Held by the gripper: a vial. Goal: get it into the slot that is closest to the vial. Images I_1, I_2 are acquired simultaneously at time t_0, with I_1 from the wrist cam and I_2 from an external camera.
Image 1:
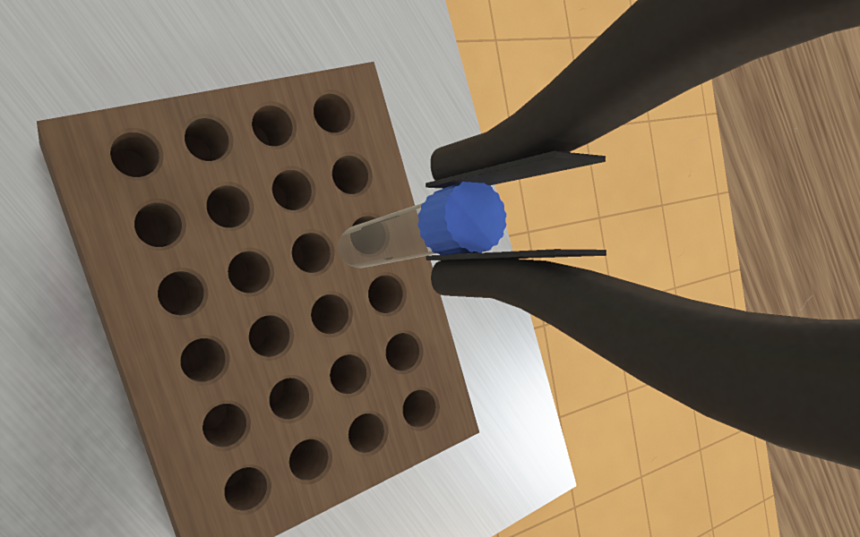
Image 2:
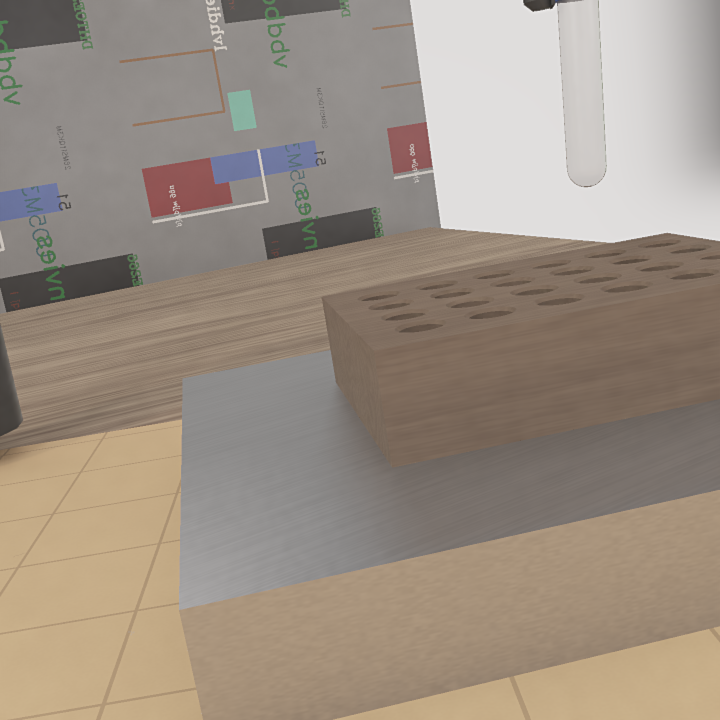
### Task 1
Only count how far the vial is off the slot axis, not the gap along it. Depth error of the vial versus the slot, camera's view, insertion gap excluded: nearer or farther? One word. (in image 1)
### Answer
farther
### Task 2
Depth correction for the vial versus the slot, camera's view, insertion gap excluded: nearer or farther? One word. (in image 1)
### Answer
nearer
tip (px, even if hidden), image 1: (351, 248)
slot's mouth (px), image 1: (312, 252)
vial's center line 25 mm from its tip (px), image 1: (397, 236)
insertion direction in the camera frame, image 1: [-0.48, 0.03, 0.88]
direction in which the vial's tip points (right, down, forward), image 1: [-0.48, 0.07, 0.87]
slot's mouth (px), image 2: (597, 278)
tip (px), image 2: (587, 186)
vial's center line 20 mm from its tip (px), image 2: (583, 107)
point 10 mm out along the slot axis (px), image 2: (593, 241)
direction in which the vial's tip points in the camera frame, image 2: [0.11, 0.96, 0.24]
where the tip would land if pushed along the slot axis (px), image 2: (597, 279)
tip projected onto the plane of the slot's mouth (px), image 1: (318, 253)
